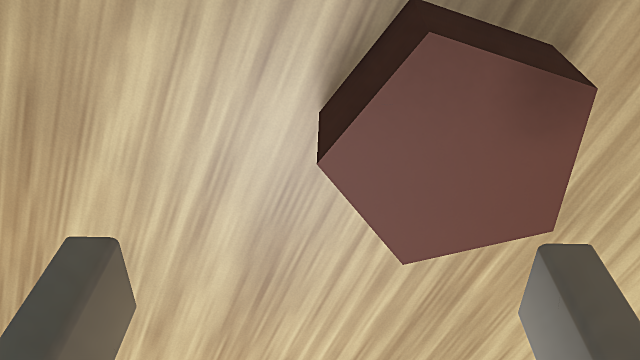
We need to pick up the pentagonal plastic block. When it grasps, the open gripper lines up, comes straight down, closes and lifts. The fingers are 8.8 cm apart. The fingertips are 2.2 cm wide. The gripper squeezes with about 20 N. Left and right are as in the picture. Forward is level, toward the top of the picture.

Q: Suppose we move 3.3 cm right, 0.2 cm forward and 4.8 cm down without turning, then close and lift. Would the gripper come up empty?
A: No.

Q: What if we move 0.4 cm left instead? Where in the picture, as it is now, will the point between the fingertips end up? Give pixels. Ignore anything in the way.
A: [306, 275]

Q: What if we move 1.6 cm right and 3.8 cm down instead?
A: [384, 183]

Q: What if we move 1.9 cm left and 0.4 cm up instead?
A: [237, 288]
